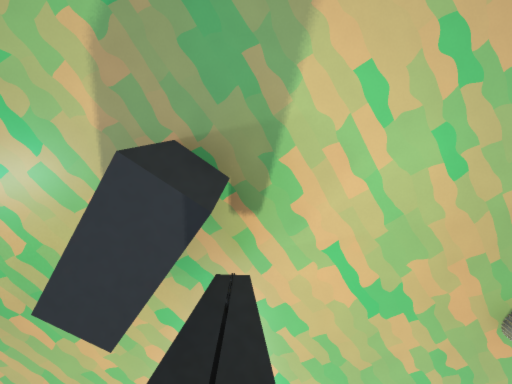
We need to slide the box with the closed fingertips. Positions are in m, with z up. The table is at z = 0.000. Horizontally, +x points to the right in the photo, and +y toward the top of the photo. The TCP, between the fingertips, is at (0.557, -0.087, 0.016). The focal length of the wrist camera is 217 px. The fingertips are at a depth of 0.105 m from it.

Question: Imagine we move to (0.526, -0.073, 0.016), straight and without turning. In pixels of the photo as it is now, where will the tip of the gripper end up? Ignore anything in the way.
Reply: (166, 257)

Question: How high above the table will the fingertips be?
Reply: 0.016 m

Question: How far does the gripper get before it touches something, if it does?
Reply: About 0.016 m
